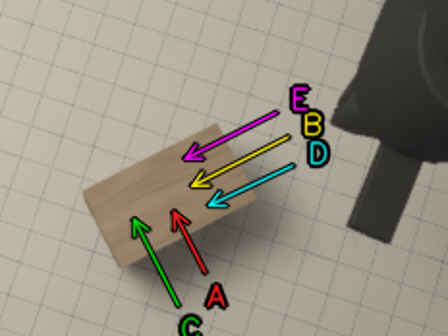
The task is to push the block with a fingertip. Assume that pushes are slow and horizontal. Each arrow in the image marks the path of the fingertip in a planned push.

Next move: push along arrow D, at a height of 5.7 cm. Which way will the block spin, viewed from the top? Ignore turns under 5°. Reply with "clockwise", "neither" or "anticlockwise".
clockwise
